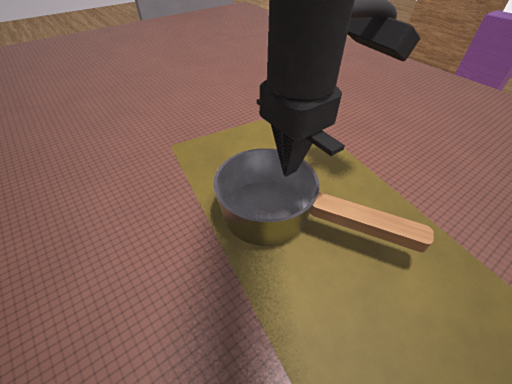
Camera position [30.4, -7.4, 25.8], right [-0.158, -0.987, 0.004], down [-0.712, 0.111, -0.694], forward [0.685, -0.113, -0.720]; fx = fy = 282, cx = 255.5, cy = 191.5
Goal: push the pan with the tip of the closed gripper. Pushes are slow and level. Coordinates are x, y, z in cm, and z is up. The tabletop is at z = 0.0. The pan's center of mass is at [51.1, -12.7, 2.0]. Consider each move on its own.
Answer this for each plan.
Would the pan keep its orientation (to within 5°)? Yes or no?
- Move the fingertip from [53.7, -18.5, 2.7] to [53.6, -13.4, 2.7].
No
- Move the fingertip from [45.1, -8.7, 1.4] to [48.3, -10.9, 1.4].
Yes
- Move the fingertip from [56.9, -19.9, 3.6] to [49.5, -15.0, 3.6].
No
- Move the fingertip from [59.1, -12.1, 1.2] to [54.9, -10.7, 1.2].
No
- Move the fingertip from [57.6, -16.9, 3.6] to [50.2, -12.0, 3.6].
Yes
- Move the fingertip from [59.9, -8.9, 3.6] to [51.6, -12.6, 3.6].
Yes
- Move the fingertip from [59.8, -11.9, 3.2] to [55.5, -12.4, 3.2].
Yes
